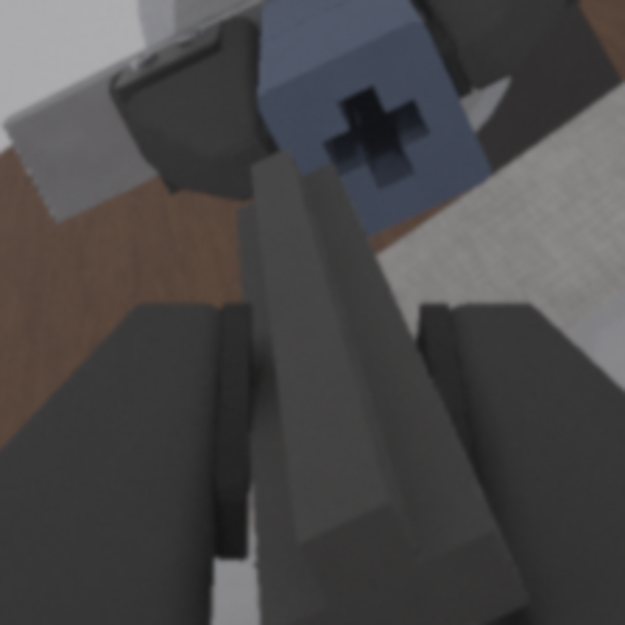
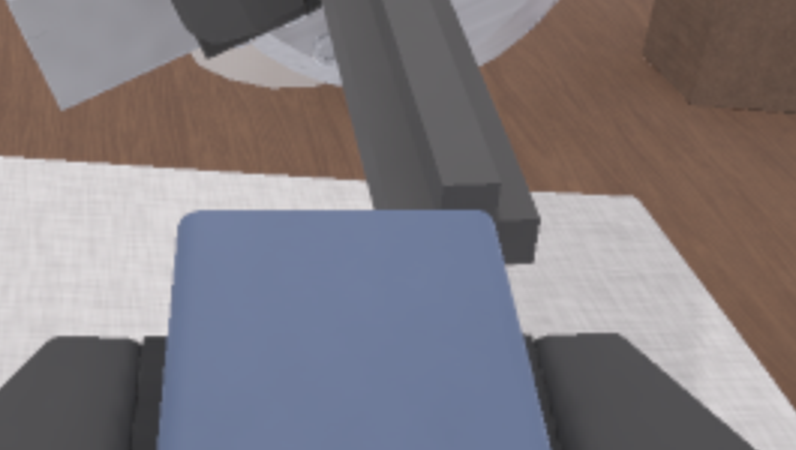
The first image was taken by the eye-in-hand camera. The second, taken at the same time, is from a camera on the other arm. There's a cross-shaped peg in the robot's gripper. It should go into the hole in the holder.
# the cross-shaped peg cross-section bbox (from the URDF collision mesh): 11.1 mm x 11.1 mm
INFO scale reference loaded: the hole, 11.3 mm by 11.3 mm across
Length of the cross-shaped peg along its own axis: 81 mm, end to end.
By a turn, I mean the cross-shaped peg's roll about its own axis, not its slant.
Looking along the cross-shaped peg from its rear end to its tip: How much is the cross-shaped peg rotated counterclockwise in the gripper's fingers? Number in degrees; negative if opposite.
27
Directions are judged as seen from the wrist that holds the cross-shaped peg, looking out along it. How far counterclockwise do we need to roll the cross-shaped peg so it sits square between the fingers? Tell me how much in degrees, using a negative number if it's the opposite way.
-27
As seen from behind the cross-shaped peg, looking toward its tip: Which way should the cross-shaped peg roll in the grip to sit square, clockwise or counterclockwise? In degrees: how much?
27° clockwise
